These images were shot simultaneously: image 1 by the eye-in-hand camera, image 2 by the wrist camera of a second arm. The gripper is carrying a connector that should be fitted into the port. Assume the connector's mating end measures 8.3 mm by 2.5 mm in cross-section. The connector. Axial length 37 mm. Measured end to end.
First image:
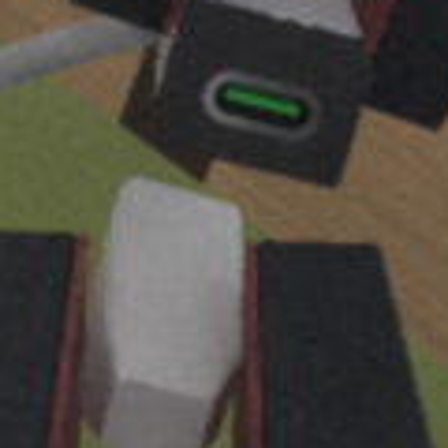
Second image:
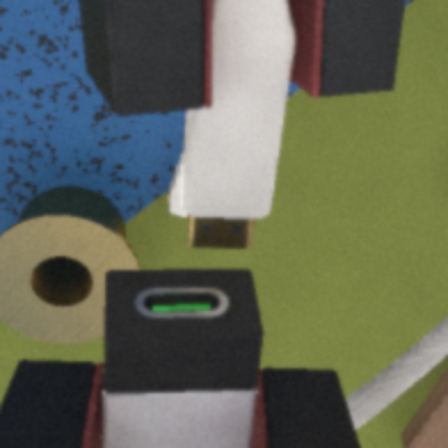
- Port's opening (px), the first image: (262, 105)
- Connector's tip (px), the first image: (174, 200)
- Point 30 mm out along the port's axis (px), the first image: (280, 260)
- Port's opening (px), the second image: (182, 302)
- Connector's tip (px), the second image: (219, 243)
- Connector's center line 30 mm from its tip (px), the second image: (244, 29)
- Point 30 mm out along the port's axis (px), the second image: (196, 72)
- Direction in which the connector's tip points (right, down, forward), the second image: [-0.10, 0.88, 0.46]
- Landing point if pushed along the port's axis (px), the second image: (219, 245)
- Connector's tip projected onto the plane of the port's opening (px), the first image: (174, 198)
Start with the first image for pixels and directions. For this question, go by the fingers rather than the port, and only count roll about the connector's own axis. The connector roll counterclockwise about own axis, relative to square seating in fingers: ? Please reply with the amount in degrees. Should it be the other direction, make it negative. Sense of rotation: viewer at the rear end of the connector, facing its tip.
-14
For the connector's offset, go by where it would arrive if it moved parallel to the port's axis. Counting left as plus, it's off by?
8.2 mm
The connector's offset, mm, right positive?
-8.2 mm
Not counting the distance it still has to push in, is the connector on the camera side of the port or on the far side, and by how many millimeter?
On the far side, 8.4 mm.
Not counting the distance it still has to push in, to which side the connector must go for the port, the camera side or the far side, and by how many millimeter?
To the camera side, 8.4 mm.
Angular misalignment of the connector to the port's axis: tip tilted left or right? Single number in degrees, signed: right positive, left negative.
1
